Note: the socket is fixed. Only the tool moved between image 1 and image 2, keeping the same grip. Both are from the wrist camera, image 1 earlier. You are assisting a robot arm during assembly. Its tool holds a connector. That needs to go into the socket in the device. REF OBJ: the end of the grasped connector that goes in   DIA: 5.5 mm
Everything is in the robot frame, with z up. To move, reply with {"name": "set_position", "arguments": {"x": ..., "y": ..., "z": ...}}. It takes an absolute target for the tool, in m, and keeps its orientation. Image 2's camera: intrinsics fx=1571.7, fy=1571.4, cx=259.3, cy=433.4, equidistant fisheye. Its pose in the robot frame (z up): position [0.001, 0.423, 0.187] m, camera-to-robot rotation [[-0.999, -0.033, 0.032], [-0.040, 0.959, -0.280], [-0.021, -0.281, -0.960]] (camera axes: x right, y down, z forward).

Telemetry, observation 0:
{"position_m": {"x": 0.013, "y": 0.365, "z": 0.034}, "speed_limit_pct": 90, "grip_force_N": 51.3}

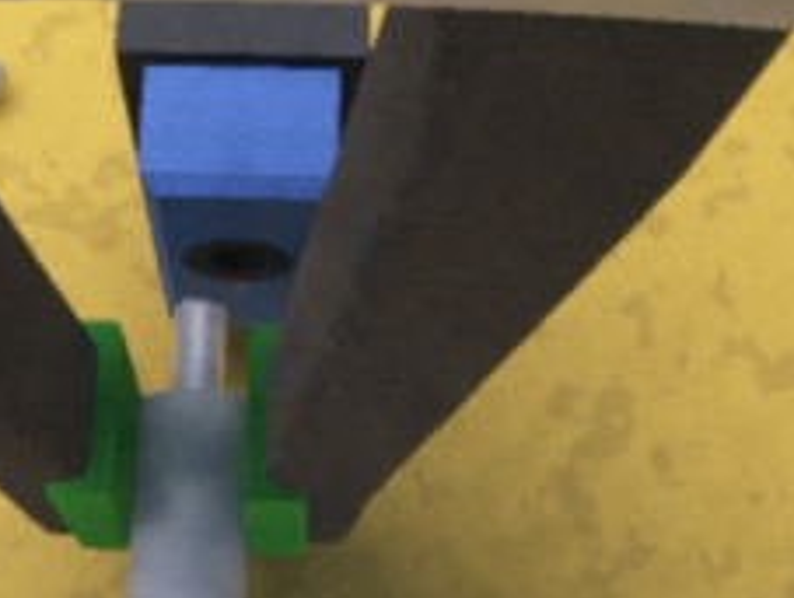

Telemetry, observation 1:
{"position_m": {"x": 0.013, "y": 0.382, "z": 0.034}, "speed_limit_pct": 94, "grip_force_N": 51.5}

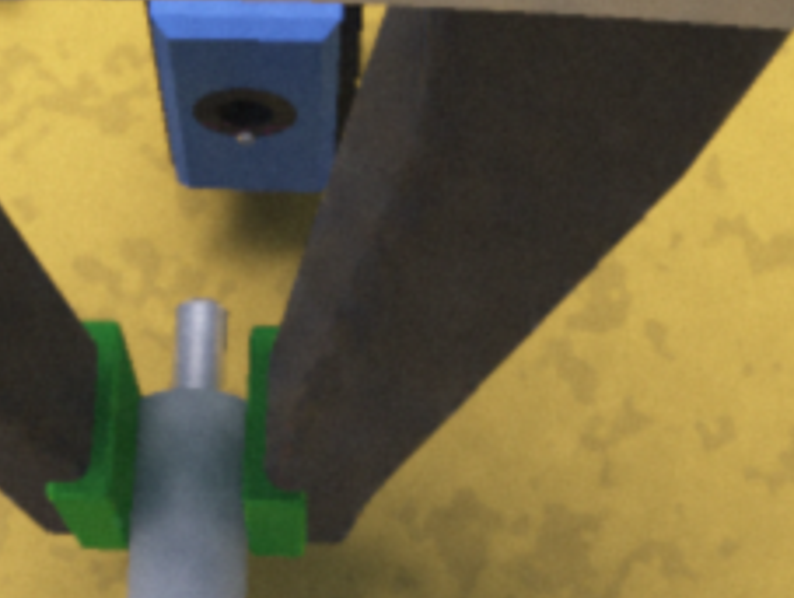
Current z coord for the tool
0.034 m
